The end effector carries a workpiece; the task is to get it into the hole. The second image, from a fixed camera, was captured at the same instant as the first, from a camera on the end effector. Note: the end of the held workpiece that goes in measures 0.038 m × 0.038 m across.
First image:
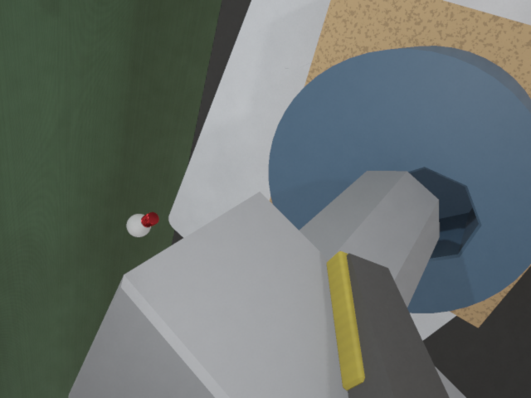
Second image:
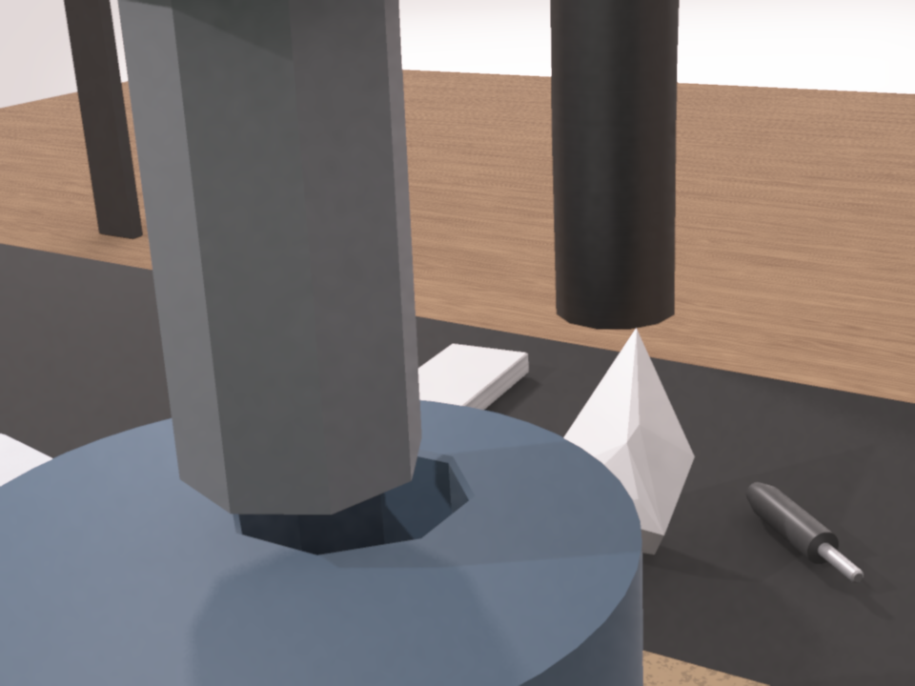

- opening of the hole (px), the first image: x=421, y=217
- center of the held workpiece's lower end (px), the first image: x=389, y=214
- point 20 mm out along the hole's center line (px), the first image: x=411, y=237
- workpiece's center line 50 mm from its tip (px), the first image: x=341, y=277
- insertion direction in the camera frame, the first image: [0.52, -0.34, 0.78]
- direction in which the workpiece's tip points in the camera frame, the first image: [0.55, -0.36, 0.76]
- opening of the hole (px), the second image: x=349, y=492
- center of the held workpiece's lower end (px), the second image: x=303, y=457
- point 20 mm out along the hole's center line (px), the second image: x=340, y=387
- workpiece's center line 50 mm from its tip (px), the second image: x=277, y=165
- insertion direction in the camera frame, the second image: [0.05, 0.94, 0.34]
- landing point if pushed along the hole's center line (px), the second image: x=310, y=520
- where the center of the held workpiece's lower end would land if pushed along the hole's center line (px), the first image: x=396, y=204
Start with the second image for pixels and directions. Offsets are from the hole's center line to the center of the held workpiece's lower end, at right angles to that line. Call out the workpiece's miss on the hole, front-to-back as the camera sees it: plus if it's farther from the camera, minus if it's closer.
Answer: -8.9 mm
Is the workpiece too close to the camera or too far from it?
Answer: Too close
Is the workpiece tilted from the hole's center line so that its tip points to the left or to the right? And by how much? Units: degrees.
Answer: left, 1°
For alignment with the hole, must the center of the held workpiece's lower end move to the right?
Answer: yes
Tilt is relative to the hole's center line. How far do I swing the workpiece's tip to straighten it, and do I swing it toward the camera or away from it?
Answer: 2°, toward the camera
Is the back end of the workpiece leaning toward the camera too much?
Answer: Yes
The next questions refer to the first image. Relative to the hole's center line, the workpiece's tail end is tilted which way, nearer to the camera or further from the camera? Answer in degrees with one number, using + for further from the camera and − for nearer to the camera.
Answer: 2
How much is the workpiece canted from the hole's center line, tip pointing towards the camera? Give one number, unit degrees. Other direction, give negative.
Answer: 2
